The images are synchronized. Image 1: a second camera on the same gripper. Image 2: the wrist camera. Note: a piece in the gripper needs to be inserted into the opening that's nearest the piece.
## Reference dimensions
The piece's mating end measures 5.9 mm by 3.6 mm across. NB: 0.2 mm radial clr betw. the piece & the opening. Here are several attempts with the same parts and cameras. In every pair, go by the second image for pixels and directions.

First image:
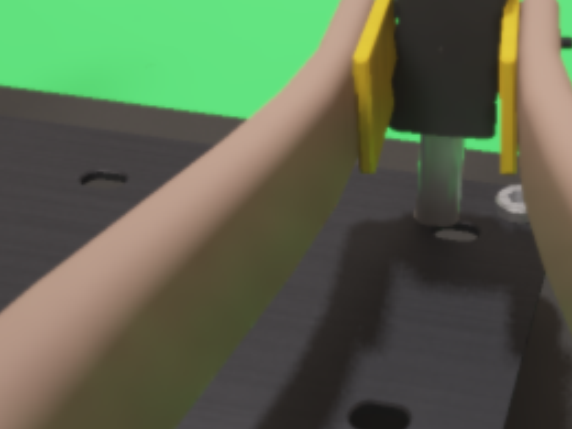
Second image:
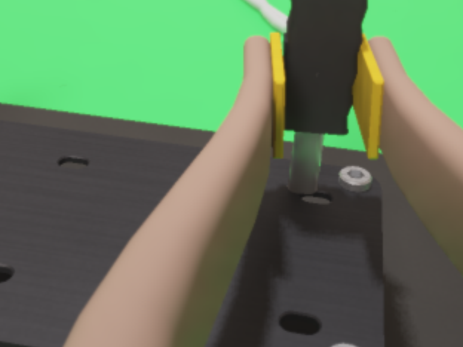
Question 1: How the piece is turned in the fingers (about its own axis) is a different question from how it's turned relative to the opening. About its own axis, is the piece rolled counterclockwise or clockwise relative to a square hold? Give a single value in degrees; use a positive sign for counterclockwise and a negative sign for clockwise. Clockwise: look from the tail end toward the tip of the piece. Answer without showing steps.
0
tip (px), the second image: (301, 189)
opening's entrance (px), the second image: (316, 196)
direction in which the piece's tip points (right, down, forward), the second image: [-0.10, 0.94, 0.32]

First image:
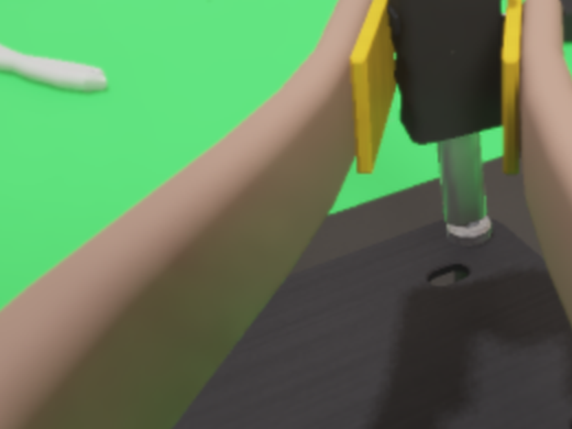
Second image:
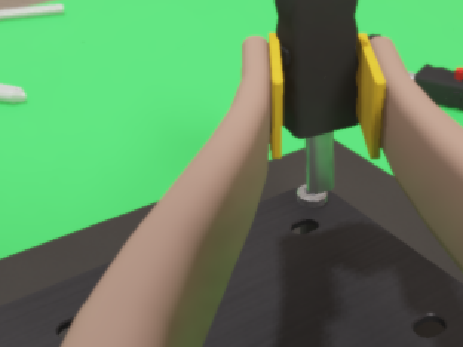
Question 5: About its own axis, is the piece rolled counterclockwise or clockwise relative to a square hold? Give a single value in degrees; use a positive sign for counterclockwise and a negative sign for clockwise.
+21
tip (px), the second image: (320, 187)
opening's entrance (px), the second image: (304, 225)
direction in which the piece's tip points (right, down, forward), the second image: [0.06, 0.93, 0.35]

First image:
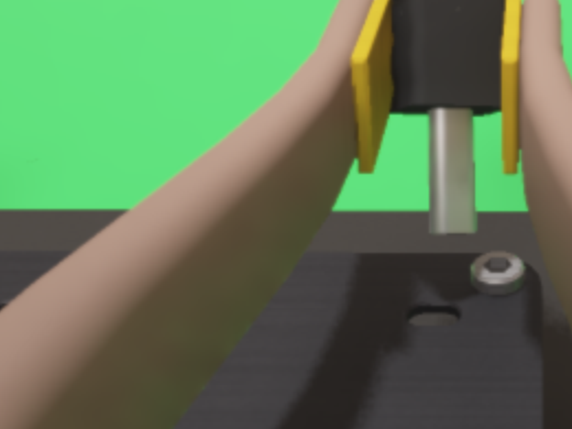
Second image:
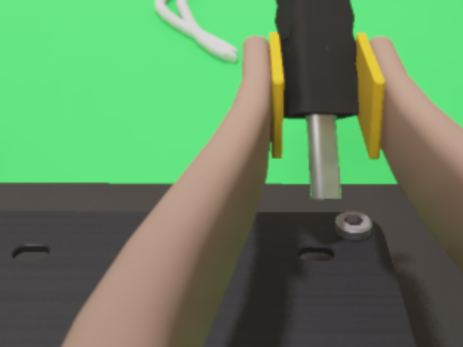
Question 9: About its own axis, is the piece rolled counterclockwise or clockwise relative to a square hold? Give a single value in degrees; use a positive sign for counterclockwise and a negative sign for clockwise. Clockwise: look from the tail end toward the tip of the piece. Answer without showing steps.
+28
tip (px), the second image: (326, 199)
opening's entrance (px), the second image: (316, 252)
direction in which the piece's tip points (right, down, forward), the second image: [0.04, 0.97, -0.25]

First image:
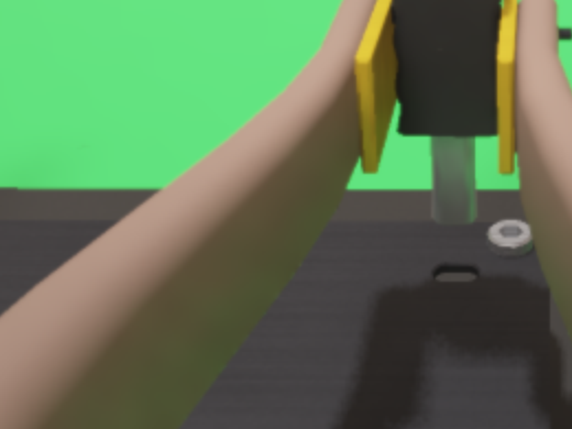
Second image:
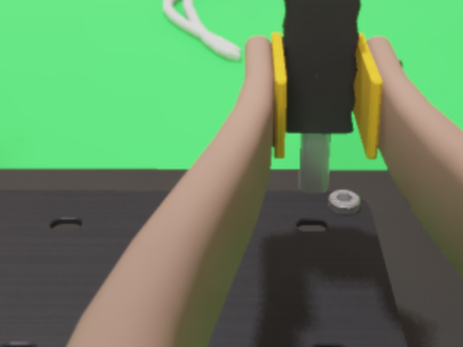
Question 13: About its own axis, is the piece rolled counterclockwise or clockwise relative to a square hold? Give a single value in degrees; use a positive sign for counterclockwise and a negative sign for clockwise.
0
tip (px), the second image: (313, 188)
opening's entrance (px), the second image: (312, 224)
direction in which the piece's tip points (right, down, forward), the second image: [-0.01, 0.94, 0.34]

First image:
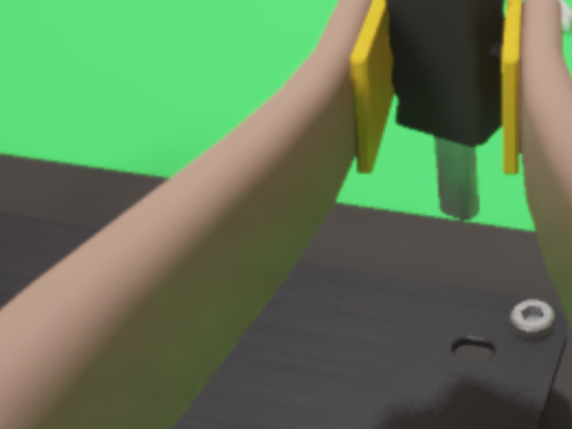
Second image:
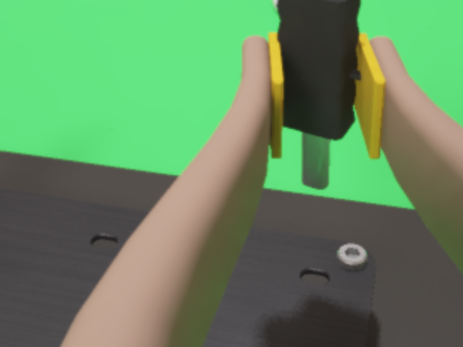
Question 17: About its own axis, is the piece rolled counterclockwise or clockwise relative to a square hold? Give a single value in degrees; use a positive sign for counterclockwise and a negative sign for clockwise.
-28
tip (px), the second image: (314, 183)
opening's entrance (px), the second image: (314, 276)
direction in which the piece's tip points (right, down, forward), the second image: [0.02, 0.90, 0.43]

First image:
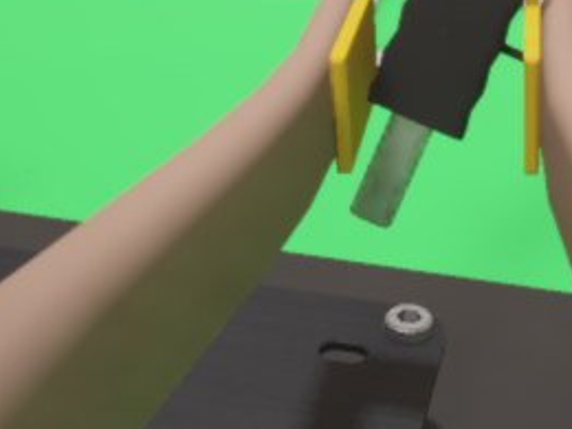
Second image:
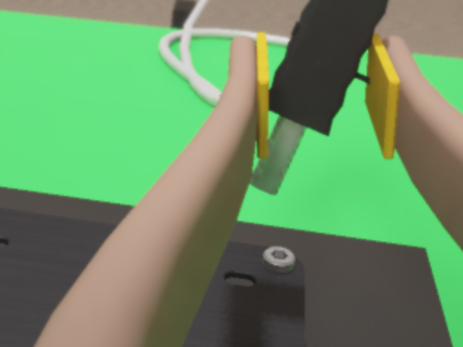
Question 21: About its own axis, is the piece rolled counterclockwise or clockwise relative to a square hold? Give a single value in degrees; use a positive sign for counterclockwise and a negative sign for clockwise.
-1
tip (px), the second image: (262, 188)
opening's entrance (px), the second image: (240, 277)
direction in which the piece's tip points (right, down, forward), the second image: [-0.41, 0.91, 0.07]
